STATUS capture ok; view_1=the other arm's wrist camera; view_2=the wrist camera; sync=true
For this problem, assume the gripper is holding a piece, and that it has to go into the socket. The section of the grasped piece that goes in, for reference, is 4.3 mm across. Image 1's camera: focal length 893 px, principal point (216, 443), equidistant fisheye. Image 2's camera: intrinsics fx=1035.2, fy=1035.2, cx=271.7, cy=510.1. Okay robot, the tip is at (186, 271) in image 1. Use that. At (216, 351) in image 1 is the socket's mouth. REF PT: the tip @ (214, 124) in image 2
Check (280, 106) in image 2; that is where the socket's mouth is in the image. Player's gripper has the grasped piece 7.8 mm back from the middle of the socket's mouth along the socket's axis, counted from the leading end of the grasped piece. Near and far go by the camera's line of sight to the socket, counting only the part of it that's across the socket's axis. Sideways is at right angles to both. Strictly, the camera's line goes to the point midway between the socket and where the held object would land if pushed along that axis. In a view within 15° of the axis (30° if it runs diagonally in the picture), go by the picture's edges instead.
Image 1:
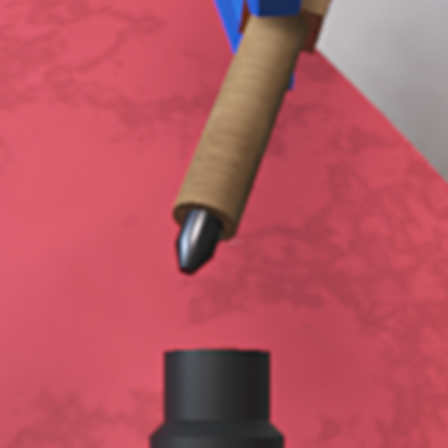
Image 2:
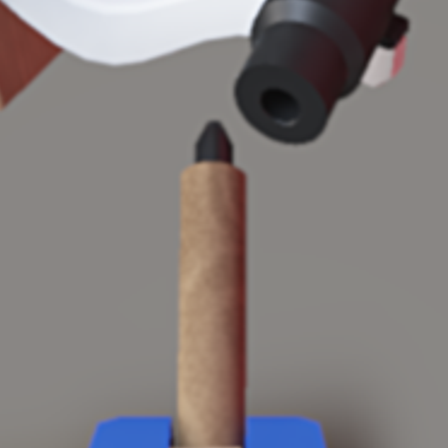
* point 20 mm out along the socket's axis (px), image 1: (216, 165)
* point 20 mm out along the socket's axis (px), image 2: (212, 240)
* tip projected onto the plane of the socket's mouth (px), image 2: (240, 74)
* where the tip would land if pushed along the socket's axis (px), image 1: (186, 348)

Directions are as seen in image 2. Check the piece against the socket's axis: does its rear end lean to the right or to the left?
right

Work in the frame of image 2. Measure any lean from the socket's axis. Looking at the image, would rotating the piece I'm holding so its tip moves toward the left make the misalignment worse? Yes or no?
Yes

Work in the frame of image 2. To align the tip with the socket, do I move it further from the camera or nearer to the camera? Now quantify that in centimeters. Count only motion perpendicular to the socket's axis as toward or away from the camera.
further, 0.1 cm

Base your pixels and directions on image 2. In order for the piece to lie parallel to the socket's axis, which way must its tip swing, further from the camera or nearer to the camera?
further

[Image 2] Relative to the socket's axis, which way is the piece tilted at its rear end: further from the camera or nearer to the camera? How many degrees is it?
further, 9 degrees

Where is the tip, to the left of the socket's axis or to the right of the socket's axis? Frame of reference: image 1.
left
